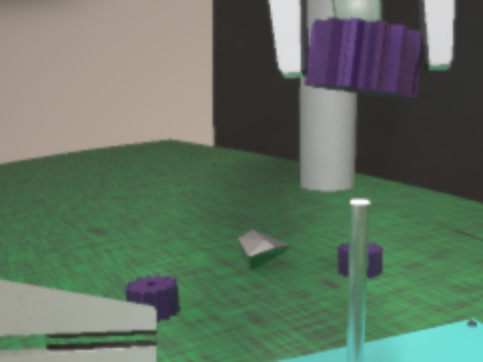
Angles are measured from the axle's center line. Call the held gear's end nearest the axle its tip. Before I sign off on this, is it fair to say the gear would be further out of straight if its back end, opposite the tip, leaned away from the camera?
Yes

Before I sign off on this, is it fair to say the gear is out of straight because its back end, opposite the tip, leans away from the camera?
Yes

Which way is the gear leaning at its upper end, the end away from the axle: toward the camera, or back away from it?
Back away from it

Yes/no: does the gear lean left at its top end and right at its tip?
no
